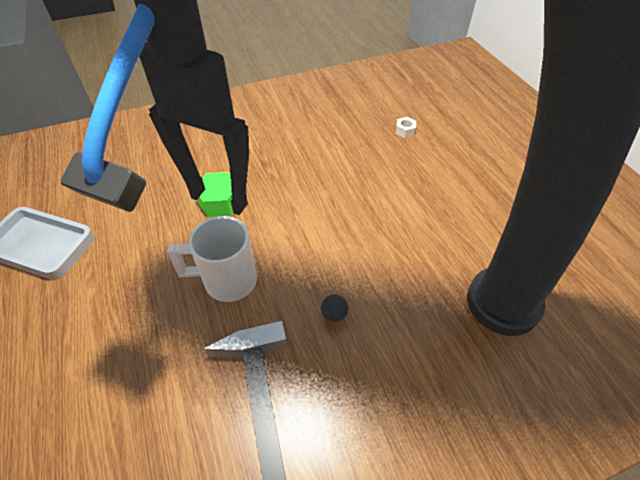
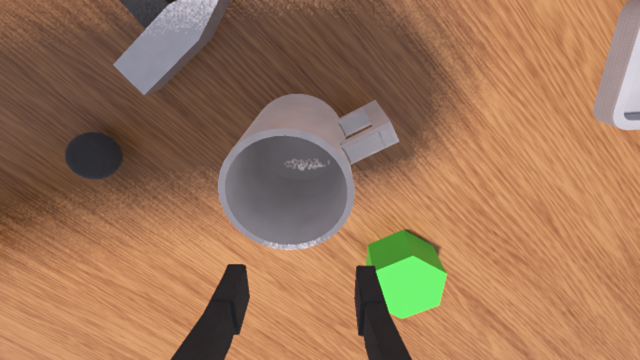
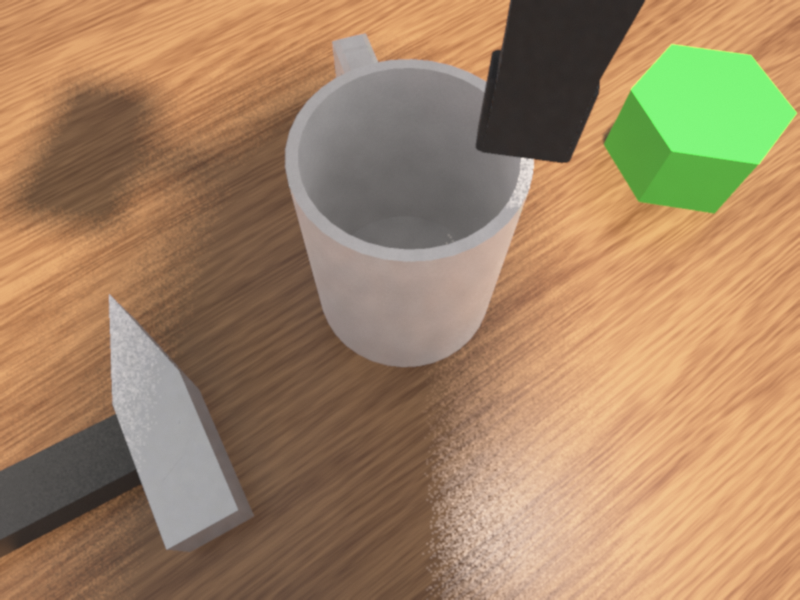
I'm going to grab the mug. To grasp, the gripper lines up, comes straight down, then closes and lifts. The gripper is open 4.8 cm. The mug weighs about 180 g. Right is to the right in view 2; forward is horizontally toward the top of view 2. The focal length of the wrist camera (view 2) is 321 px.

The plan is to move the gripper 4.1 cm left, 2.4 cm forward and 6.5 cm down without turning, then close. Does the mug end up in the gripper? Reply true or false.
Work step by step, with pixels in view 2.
Open fingertips: (199, 173) and (278, 174)
Their height above the table: 5.5 cm
Way in: clear.
The fingers overlap it by 3.2 cm from their tips.
Width at the pads: 0.5 cm
Once gripped, the pads press on it about 5° from head-on.
Weight: about 180 g
Center of mass: (303, 154), 3.8 cm horizontally from the middle of where it's gripped
The pads can hold that.
Answer: true

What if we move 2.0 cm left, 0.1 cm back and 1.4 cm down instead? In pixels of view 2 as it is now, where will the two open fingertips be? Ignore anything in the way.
(213, 261) and (311, 262)

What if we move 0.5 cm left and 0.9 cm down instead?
(242, 267) and (343, 268)

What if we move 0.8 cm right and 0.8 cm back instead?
(267, 295) and (371, 296)

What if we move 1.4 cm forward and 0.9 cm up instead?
(240, 270) and (358, 271)

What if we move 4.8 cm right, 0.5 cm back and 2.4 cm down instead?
(350, 256) and (442, 257)

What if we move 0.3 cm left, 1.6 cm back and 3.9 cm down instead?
(259, 254) and (342, 254)

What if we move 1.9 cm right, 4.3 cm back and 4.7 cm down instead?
(299, 281) and (375, 282)

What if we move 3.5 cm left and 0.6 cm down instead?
(177, 271) and (279, 272)
